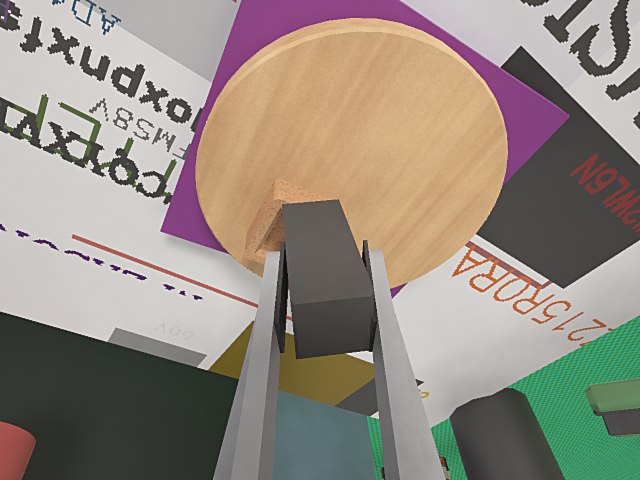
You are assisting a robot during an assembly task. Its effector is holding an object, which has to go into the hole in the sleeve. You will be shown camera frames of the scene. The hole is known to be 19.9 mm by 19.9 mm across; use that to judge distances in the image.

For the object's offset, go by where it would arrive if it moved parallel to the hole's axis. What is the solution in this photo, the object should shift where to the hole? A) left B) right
A

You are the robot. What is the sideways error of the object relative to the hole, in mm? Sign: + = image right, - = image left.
+5.5 mm

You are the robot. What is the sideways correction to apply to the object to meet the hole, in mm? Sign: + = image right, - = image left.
-5.5 mm

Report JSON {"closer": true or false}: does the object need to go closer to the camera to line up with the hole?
{"closer": false}

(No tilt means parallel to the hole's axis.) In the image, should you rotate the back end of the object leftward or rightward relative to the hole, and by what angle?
Leftward, 4°

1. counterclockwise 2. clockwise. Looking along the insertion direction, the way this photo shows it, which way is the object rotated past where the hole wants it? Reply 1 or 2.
1

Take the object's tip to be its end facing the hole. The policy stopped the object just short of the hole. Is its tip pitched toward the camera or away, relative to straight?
Its tip is pitched away from the camera.
